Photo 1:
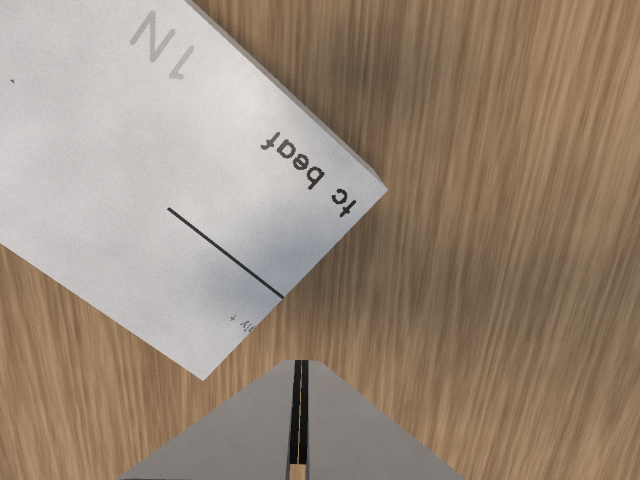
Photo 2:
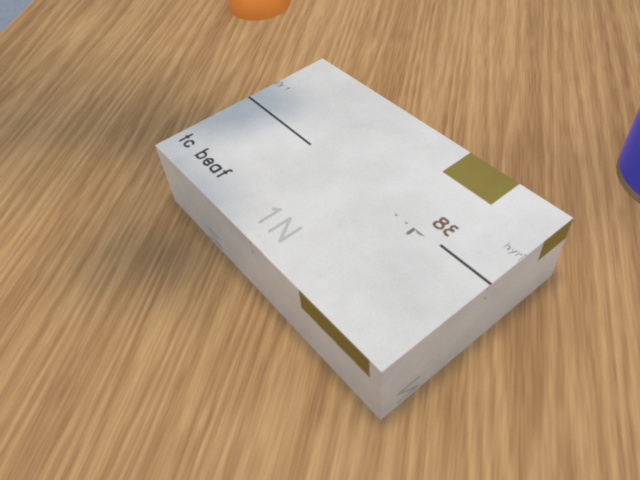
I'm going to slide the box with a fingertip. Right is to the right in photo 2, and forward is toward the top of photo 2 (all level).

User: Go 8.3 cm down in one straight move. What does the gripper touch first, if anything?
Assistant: The box
